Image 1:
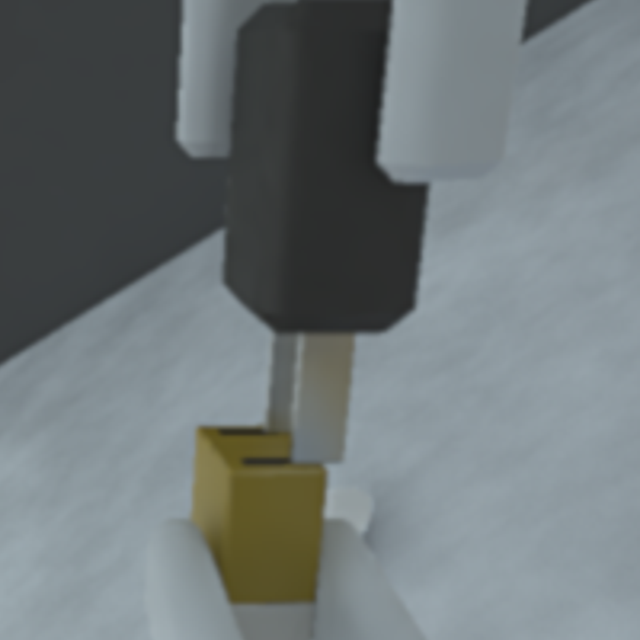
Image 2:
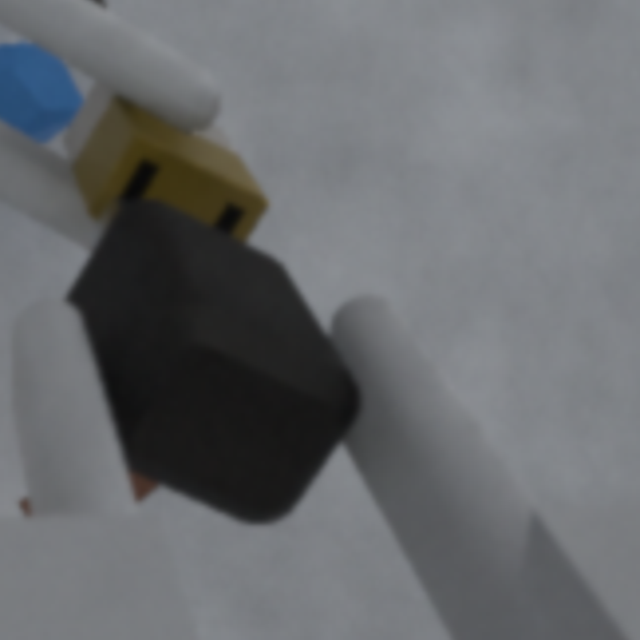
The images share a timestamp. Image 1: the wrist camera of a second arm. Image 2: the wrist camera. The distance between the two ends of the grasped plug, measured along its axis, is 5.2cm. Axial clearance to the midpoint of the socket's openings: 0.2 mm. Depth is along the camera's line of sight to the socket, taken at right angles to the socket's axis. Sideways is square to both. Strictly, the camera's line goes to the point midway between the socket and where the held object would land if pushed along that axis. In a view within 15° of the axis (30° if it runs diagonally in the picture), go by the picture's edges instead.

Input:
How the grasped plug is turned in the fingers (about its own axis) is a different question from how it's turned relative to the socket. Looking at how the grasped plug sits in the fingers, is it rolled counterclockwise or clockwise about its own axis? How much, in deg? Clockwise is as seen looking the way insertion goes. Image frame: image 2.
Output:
clockwise, 27°
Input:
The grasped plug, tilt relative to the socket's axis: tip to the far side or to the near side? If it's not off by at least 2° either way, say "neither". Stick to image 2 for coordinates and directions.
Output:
neither
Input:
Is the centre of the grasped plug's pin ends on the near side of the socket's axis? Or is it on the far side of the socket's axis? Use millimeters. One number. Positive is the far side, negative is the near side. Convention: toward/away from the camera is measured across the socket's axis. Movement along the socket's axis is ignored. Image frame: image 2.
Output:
2
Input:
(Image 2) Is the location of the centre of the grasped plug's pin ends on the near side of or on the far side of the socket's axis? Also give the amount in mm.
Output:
far side, 2 mm
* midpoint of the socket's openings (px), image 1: (259, 446)
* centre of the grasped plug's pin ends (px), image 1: (301, 447)
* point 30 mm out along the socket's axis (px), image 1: (277, 202)
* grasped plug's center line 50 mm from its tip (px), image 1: (337, 18)
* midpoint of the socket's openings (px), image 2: (179, 209)
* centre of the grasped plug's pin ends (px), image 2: (149, 238)
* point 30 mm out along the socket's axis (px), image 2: (228, 307)
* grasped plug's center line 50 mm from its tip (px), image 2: (230, 423)
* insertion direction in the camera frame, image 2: [-0.05, -0.41, 0.91]
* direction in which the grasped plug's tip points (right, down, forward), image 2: [-0.05, -0.40, 0.91]
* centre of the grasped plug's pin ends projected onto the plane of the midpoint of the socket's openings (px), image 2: (149, 238)
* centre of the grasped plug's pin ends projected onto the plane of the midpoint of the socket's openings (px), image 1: (301, 448)
